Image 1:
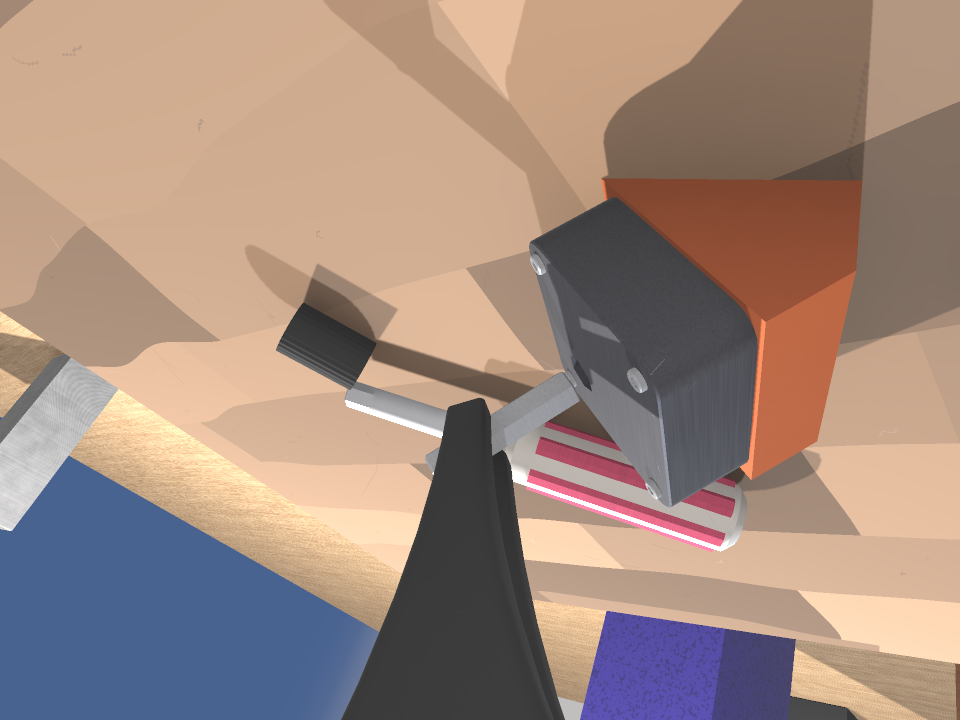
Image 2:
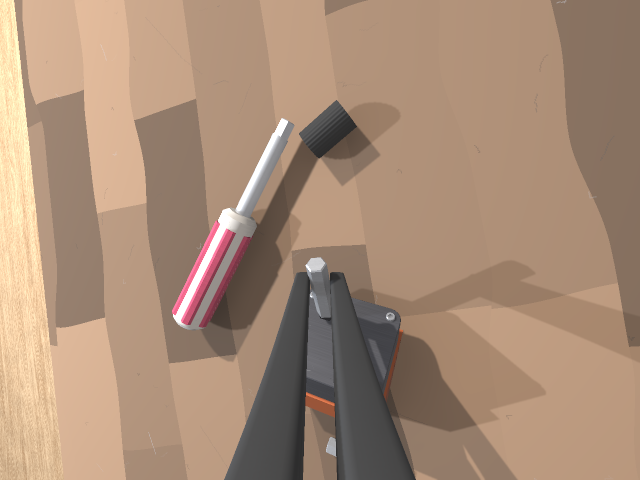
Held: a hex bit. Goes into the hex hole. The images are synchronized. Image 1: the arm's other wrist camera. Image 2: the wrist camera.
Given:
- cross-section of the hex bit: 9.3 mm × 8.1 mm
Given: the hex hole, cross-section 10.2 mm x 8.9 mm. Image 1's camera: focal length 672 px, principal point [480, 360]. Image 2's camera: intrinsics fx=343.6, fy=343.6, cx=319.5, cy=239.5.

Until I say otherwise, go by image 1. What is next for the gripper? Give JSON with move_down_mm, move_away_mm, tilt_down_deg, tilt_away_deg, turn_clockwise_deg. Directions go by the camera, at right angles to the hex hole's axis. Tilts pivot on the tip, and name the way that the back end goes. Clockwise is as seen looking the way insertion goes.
{"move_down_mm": -1.3, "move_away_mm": 1.0, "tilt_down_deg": -3, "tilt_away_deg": -1, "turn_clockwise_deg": 22}
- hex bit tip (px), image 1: [570, 385]
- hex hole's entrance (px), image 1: [581, 373]
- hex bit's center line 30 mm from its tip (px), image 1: [462, 452]
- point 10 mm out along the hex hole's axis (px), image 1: [544, 393]
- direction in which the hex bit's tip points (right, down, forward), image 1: [0.85, -0.52, 0.07]
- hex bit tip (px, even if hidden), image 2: [326, 311]
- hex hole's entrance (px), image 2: [327, 312]
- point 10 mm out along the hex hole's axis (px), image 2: [326, 301]
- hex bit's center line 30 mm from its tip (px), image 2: [318, 275]
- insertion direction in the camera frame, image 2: [0.08, 0.69, 0.71]
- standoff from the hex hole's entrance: 4 mm
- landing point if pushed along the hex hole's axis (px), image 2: [326, 315]
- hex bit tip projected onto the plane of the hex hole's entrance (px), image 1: [584, 377]

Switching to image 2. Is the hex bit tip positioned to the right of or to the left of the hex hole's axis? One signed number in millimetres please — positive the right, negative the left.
-1
